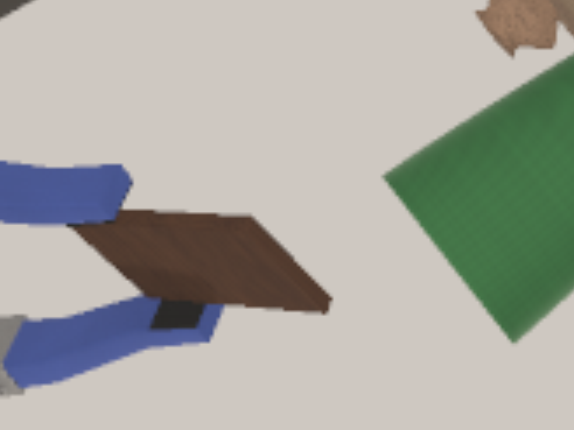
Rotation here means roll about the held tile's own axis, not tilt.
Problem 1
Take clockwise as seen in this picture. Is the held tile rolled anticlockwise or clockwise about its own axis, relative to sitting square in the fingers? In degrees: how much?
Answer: anticlockwise, 11°
